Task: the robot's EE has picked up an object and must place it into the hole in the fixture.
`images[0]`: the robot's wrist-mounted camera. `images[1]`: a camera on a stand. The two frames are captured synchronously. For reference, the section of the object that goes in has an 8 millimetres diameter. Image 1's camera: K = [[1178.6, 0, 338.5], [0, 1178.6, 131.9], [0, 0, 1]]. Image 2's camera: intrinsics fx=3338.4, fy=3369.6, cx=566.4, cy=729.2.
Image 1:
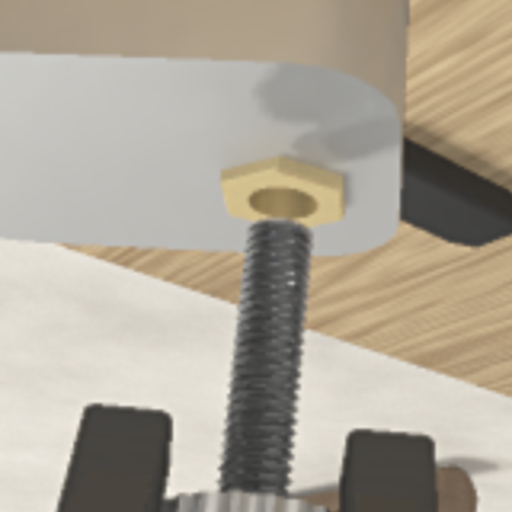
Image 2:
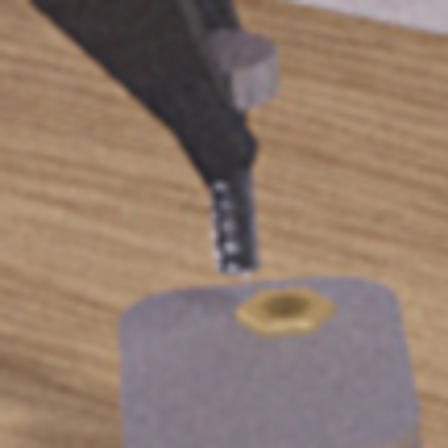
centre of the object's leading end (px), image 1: (280, 231)
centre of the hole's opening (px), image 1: (283, 203)
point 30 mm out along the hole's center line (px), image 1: (258, 442)
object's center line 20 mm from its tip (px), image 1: (263, 399)
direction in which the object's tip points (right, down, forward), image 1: [0.07, -0.86, 0.50]
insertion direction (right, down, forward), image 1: [0.07, -0.86, 0.50]
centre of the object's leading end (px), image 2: (238, 267)
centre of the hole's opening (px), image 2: (285, 305)
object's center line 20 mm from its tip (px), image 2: (228, 158)
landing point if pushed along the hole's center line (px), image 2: (242, 306)
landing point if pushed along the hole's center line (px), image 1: (286, 176)
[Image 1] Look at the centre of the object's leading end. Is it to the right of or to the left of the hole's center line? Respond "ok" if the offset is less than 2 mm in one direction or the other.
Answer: ok
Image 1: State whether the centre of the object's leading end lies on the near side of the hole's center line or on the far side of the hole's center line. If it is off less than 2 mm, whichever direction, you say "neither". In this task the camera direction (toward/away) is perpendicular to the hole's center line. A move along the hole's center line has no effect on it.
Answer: near side
